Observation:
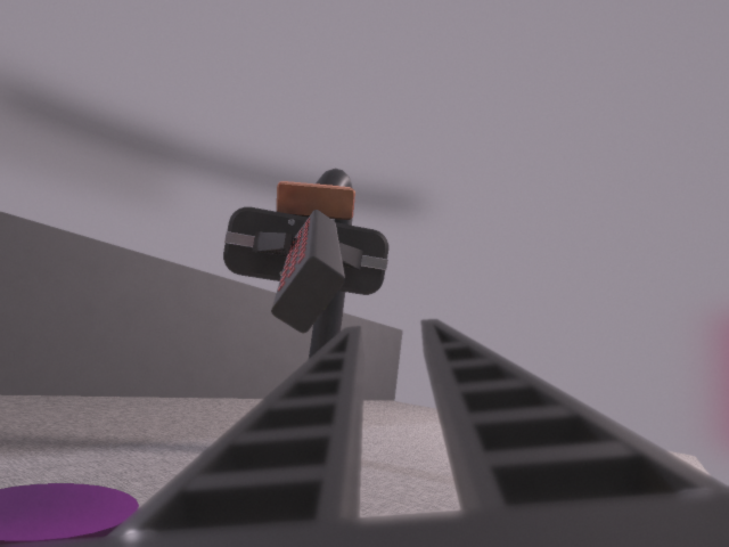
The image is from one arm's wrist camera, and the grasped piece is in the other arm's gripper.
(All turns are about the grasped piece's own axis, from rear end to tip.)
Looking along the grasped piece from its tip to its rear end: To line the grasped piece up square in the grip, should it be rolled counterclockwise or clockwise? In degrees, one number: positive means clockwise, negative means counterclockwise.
-25
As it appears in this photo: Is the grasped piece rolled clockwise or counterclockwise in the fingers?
Clockwise
